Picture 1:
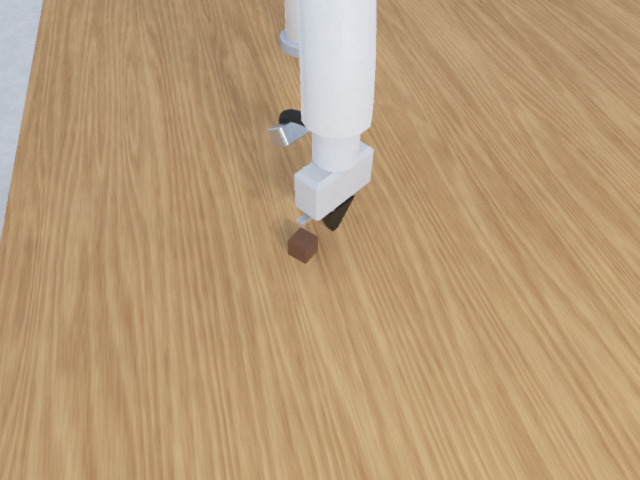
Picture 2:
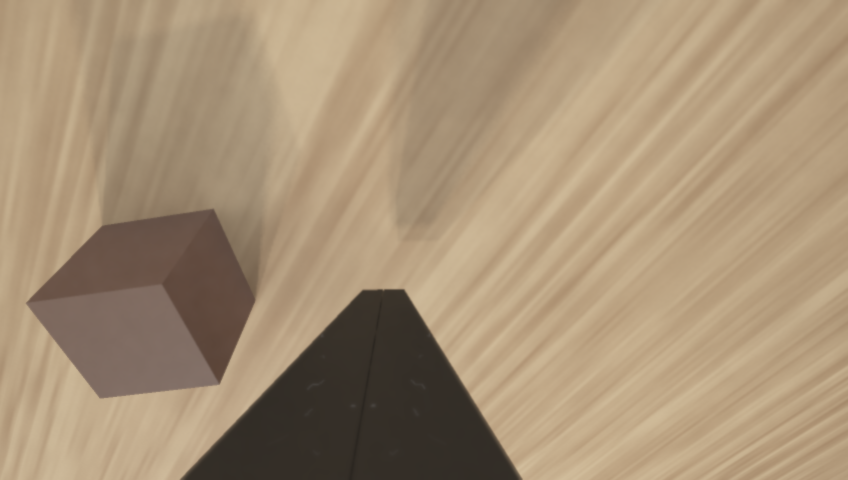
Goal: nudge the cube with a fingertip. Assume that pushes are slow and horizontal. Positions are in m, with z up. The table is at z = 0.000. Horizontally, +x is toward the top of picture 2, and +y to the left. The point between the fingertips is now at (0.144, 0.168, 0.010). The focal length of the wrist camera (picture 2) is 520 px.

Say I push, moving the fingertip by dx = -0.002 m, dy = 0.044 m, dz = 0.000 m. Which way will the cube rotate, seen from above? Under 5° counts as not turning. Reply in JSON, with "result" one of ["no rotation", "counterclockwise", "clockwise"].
{"result": "clockwise"}

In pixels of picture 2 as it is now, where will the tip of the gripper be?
(178, 312)

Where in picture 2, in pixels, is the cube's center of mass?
(158, 301)
